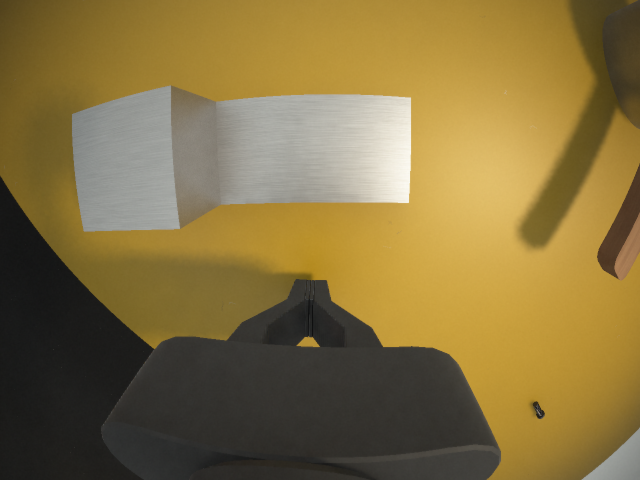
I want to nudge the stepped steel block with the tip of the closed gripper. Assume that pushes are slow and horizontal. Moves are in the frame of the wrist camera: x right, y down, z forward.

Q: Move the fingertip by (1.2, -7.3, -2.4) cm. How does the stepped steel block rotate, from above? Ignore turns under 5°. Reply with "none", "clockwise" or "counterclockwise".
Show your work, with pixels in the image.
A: The push goes from (310, 298) to (335, 144).
In the image, it goes mostly up.
The center of mass is at (203, 154). Projected to the push's height, it's at (213, 153).
The push's line passes right of the center of mass.
Pushing up, right of the center of mass, turns it counterclockwise.
Answer: counterclockwise
